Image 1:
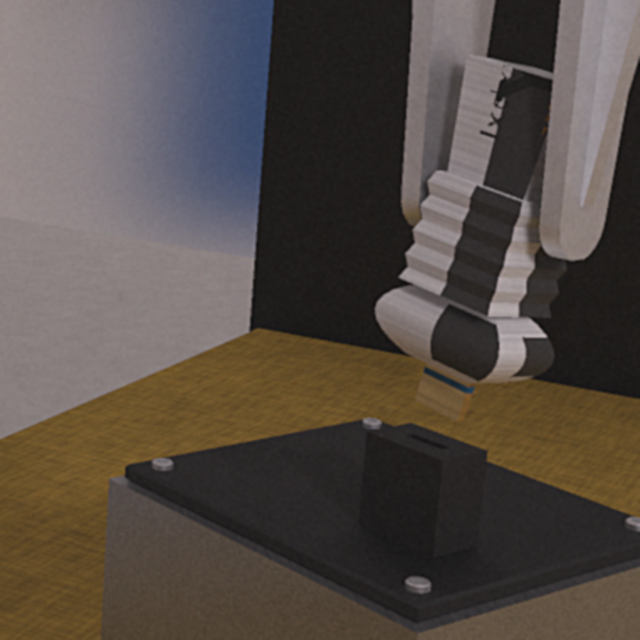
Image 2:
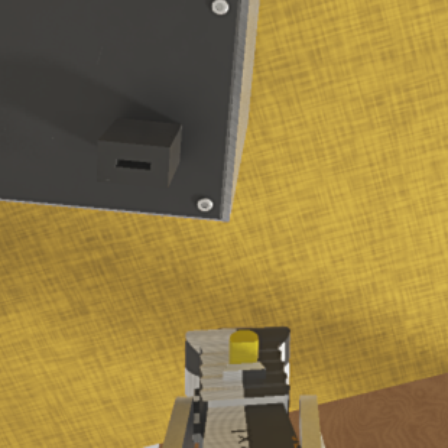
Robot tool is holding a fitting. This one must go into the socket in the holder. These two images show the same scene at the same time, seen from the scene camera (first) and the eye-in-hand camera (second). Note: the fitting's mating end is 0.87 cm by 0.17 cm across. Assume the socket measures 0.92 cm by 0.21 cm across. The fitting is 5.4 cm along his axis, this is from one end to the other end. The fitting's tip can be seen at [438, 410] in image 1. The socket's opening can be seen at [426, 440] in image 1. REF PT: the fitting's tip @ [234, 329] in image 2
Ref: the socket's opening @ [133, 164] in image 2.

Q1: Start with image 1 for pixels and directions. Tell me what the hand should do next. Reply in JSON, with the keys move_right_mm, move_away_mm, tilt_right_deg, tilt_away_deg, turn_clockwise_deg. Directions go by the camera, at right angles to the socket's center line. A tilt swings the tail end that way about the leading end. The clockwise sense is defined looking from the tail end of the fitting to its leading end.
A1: {"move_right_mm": -1.5, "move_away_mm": 46.3, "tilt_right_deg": -11, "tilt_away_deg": -1, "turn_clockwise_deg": 4}

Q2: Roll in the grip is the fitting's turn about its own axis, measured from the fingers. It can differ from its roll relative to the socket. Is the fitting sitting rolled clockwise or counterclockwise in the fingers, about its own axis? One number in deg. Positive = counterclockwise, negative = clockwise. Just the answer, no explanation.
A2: -2

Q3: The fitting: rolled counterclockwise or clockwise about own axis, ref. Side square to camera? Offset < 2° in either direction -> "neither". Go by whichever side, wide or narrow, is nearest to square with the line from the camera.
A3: Clockwise

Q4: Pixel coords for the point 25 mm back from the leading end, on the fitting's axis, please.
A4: [486, 260]

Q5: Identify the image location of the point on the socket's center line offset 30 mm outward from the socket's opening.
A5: [442, 284]

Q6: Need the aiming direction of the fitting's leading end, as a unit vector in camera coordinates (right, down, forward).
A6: [-0.23, 0.94, 0.25]

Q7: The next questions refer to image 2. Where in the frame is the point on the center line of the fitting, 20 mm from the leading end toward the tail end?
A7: [239, 379]

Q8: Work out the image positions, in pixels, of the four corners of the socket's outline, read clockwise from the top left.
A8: [115, 159], [150, 162], [150, 170], [115, 166]

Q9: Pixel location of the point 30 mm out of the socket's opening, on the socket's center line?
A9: [98, 219]

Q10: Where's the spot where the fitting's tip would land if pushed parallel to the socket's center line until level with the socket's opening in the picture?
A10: [240, 284]

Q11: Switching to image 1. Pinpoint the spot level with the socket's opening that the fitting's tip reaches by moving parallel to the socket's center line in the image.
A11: [426, 527]
